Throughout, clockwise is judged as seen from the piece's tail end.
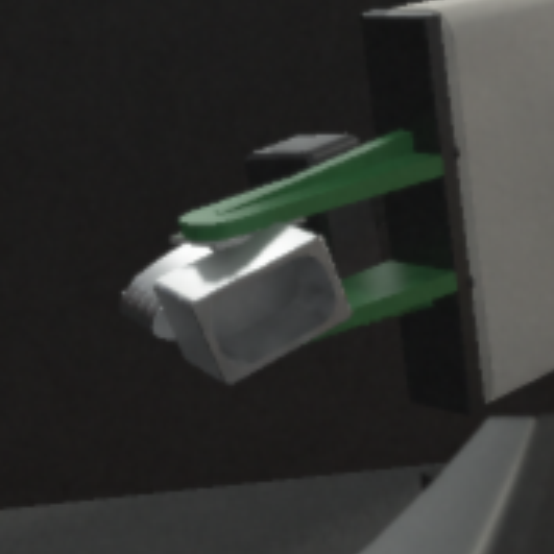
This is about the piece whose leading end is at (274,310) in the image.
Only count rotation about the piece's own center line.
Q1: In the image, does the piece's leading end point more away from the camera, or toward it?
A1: toward
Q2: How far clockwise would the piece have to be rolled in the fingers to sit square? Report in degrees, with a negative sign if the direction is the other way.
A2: -14
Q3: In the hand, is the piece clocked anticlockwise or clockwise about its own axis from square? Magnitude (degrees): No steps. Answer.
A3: clockwise, 14 degrees
